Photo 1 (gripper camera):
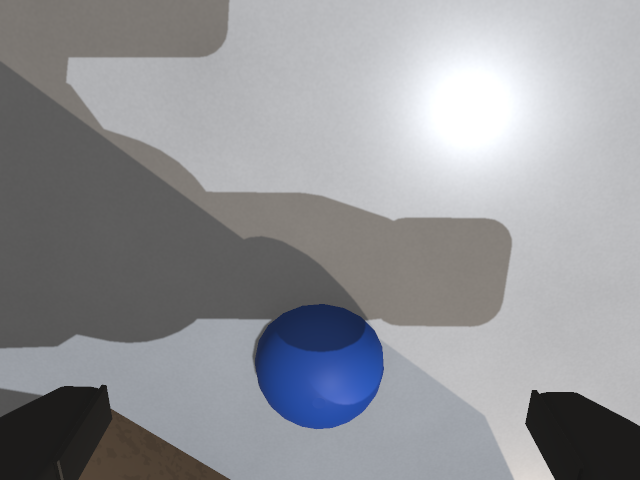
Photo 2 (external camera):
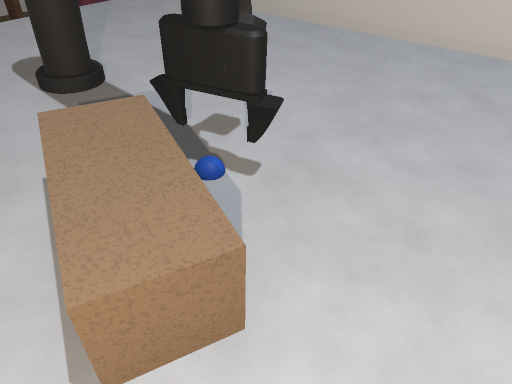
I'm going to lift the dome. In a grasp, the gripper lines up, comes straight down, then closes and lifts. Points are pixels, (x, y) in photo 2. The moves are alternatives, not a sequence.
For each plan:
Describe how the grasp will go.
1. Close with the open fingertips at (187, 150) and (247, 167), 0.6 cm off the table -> It slips out as the fingers close.
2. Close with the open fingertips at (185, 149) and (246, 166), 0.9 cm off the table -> It slips out as the fingers close.
